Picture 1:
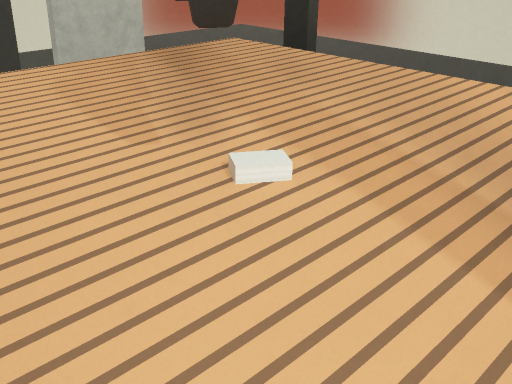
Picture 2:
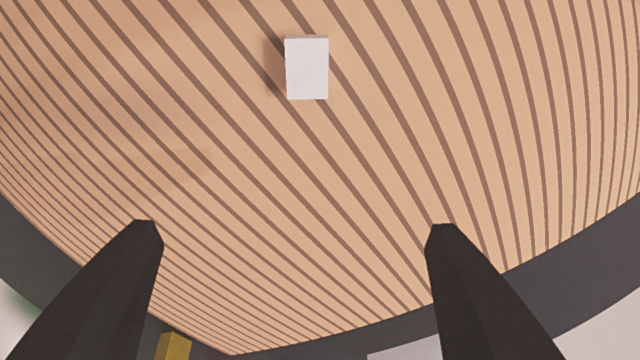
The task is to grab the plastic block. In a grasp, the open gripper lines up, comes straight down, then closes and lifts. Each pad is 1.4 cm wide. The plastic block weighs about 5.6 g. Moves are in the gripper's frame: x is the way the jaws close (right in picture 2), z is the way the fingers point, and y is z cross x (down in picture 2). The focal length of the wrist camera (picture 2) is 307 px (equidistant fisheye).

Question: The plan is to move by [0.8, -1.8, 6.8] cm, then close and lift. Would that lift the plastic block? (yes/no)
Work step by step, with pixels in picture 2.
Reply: Open fingertips: [218, 102] and [411, 102]
Their height above the table: 1.7 cm
Way in: clear.
Between the pads: nothing. They close 0.7 cm short of it.
Answer: no

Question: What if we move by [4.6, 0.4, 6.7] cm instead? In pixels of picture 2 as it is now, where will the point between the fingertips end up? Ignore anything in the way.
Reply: [388, 142]

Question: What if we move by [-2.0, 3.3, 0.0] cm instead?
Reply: [246, 289]

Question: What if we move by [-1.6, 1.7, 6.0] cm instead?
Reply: [268, 170]

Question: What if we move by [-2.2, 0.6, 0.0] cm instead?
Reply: [227, 247]

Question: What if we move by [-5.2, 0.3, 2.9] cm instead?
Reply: [175, 186]

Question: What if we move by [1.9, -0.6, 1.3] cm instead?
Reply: [346, 198]

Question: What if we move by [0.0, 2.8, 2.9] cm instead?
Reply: [296, 230]

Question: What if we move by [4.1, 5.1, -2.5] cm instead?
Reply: [394, 359]
